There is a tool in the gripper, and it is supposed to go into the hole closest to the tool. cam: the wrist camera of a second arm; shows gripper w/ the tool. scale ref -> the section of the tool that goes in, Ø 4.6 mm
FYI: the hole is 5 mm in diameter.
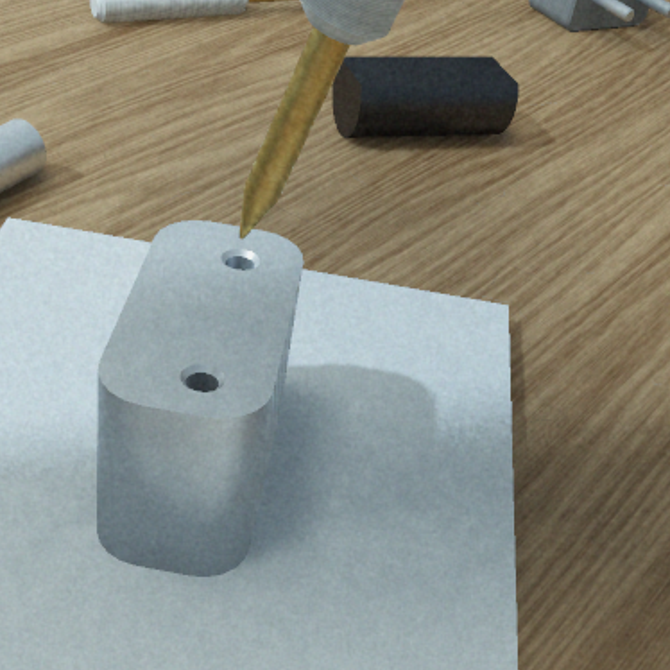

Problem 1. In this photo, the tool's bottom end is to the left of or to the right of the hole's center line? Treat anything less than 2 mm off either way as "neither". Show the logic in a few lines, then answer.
Bottom at (241, 237), hole at (202, 377)
Gap along the axis ≈ 26.4 mm
Pushed straight in, it lands at (223, 399)
Its miss has a component of 22.8 px to the right
Scale that way ≈ 6.81 px/mm
Offset = 22.8 / 6.81 = 3.3 mm
Answer: Right
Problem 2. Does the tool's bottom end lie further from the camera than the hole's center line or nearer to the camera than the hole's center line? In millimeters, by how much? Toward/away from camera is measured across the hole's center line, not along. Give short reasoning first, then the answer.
Bottom at (241, 237), hole at (202, 377)
Gap along the axis ≈ 26.4 mm
Pushed straight in, it lands at (223, 399)
Its miss has a component of 19.3 px nearer to the camera
Scale that way ≈ 4.18 px/mm
Offset = 19.3 / 4.18 = 4.6 mm
Answer: 4.6 mm nearer
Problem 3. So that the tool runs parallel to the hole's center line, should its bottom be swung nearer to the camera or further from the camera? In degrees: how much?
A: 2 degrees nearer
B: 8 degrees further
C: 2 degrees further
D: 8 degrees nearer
A
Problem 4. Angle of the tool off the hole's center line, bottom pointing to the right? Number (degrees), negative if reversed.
-16
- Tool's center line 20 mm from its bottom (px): (303, 98)
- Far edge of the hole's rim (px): (203, 367)
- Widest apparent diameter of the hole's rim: 33 px
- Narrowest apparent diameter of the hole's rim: 20 px
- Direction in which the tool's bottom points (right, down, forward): [-0.36, 0.63, 0.69]
